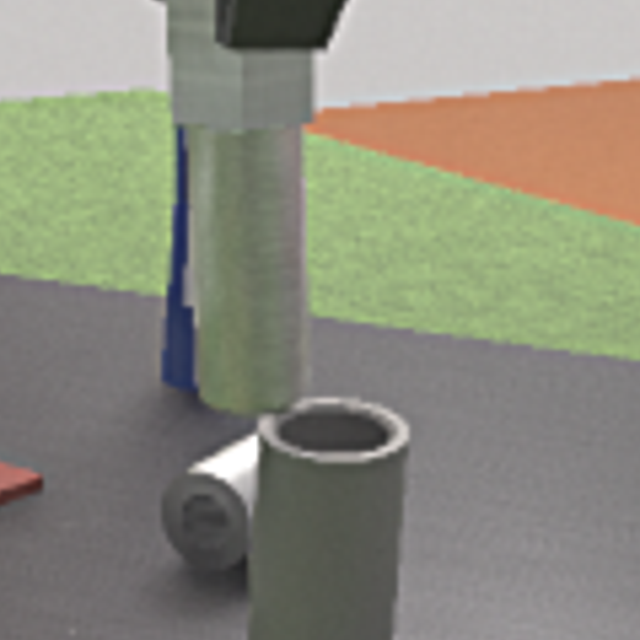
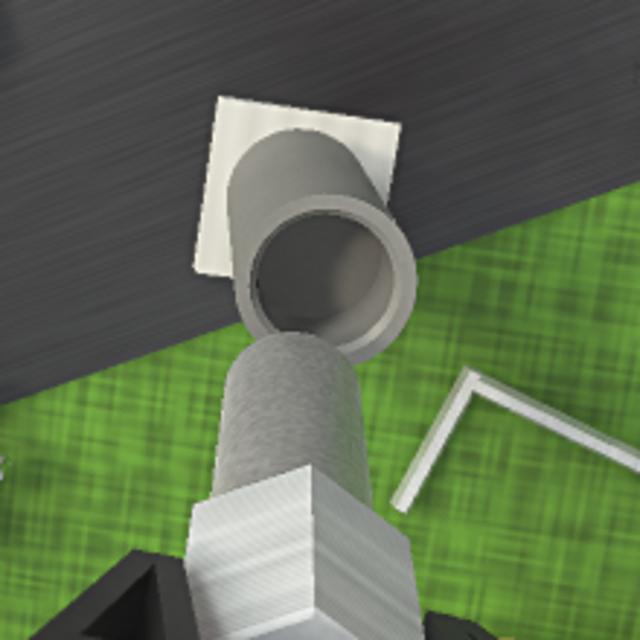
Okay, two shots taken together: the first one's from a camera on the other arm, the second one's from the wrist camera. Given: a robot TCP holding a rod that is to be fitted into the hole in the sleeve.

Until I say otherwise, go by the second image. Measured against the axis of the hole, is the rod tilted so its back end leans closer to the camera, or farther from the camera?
farther
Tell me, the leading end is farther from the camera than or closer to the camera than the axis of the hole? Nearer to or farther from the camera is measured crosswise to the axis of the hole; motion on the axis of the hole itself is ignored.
farther
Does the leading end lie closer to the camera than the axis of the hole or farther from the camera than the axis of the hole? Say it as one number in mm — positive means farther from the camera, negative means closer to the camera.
9.6
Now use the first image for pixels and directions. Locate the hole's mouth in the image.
[334, 428]
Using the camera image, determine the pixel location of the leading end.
[255, 402]
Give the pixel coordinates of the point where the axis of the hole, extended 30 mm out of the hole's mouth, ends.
[347, 225]
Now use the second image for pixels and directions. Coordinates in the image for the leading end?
[292, 389]
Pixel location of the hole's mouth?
[325, 283]
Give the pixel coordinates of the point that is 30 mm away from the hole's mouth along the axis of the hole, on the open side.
[354, 369]
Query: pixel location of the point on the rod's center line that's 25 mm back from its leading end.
[291, 490]
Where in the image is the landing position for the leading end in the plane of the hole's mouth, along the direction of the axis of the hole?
[289, 374]
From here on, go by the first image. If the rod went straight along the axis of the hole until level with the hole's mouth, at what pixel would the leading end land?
[253, 436]
